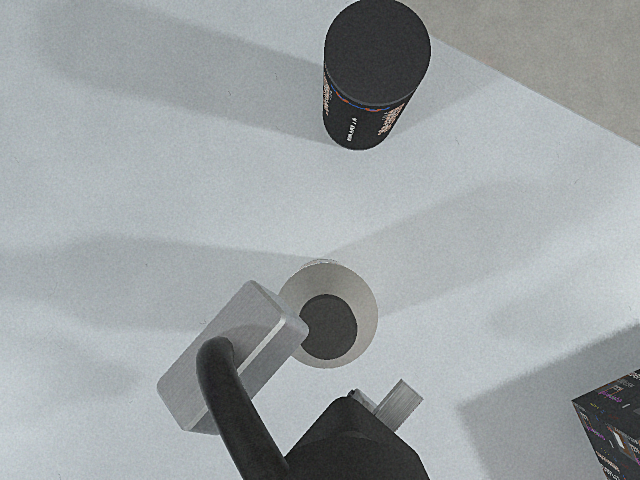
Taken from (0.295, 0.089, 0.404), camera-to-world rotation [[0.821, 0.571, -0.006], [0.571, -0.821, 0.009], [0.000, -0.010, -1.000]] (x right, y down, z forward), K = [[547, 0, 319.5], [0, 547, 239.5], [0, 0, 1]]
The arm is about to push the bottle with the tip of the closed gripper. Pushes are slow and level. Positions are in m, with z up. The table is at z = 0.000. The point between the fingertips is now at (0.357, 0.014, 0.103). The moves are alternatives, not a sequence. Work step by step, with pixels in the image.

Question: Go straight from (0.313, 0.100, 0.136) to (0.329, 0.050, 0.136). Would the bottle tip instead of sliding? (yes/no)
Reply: Center of mass: (325, 307)
Path: (364, 249) to (333, 352)
The push is 0.136 m up, and the edge of the base is 0.028 m past the center of mass.
Tipping takes table friction over about 0.2, and most tables have more.
Answer: yes

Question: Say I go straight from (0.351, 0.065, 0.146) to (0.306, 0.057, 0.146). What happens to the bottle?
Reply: Center of mass: (325, 307)
Path: (389, 355) to (300, 315)
The push is 0.146 m up, and the edge of the base is 0.028 m past the center of mass.
Tipping takes table friction over about 0.2, and most tables have more.
Answer: It starts to tip over.
